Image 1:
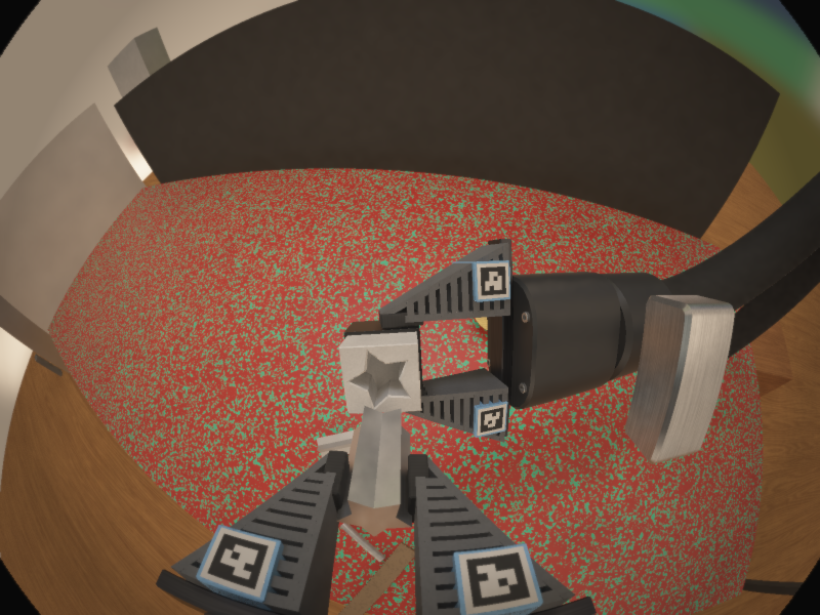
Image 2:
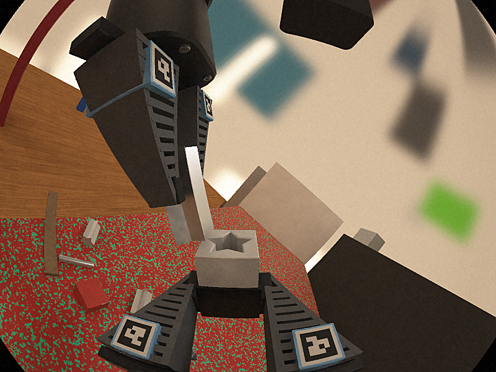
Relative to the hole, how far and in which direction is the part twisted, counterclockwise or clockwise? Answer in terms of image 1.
It's twisted 10° counterclockwise.
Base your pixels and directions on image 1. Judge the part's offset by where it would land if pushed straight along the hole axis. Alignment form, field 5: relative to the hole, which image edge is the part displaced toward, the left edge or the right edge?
Right edge
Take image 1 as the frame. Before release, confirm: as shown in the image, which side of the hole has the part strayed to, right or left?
Right
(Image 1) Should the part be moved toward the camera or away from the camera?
toward the camera
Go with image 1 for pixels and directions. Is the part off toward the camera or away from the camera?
away from the camera
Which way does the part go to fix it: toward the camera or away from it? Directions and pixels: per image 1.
Toward the camera, 18.2 mm.
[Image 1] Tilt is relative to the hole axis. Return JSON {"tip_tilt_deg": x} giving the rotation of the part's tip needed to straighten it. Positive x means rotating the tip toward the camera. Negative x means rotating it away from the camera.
{"tip_tilt_deg": -10}
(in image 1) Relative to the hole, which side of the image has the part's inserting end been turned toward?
Left
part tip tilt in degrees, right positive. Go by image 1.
-2
